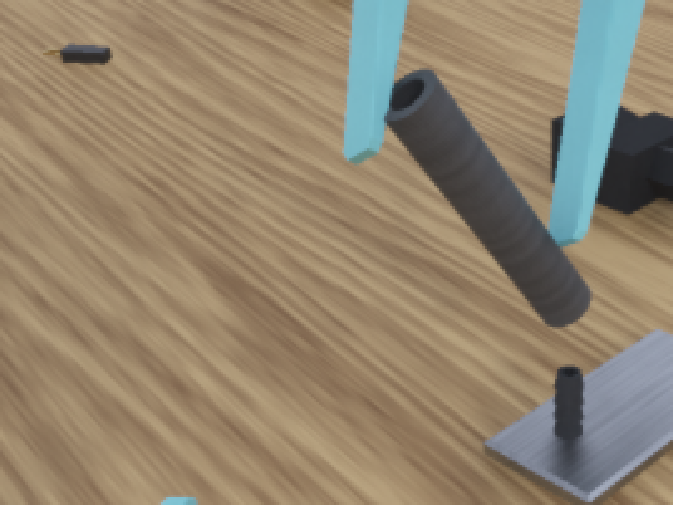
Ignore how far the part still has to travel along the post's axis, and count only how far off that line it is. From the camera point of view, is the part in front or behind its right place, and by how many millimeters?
Behind, 1.6 mm
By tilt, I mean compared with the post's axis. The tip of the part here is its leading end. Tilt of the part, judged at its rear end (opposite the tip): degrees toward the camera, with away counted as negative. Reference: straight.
17°
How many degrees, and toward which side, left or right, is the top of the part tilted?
28 degrees, left
